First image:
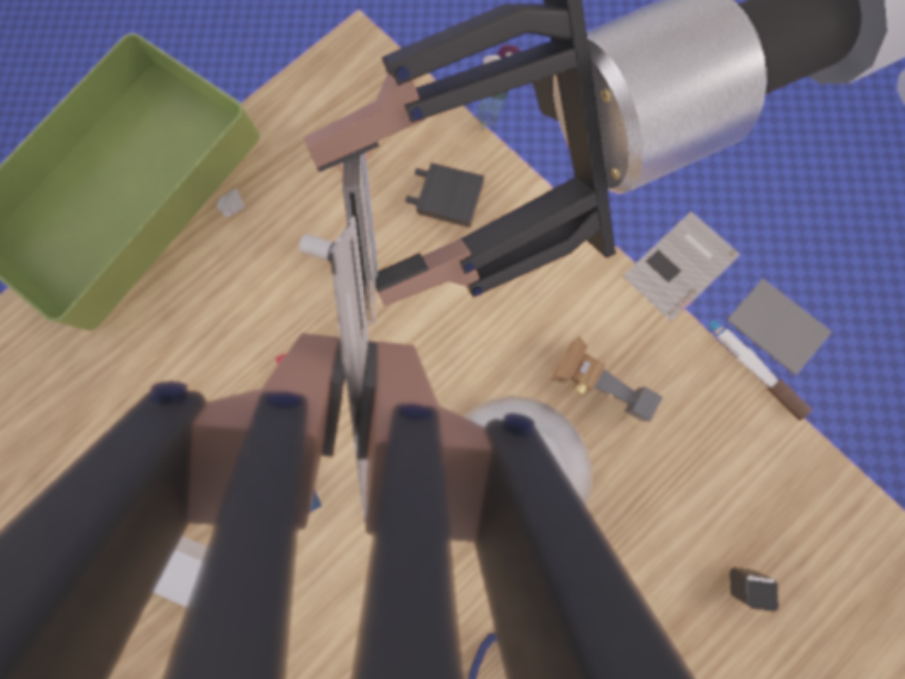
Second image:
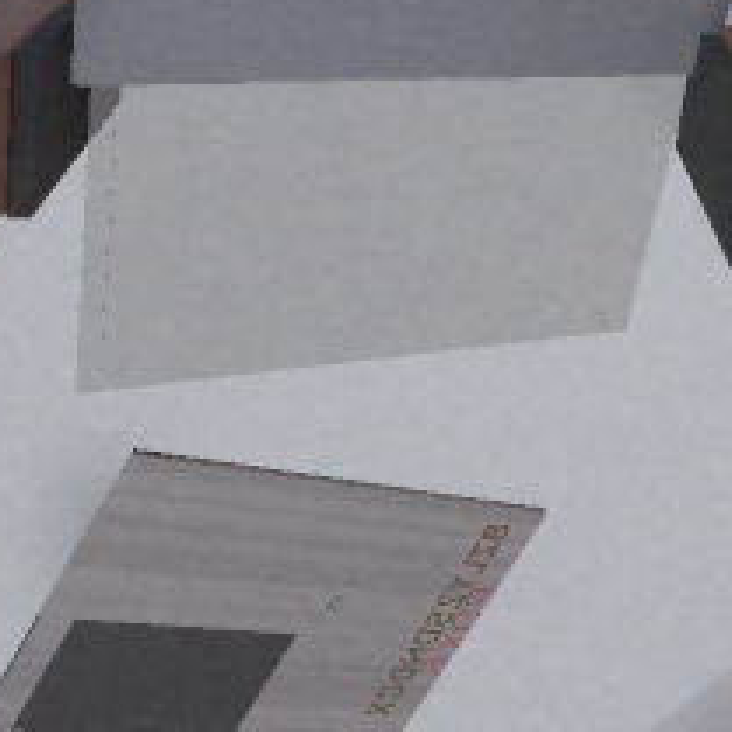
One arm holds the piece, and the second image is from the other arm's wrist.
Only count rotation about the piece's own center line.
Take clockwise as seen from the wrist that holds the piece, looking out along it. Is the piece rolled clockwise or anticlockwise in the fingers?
anticlockwise
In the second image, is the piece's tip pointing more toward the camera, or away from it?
toward
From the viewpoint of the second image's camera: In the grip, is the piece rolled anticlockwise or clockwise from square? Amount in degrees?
13° clockwise
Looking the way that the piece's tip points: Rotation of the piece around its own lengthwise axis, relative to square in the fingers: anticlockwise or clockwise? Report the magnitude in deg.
13° anticlockwise
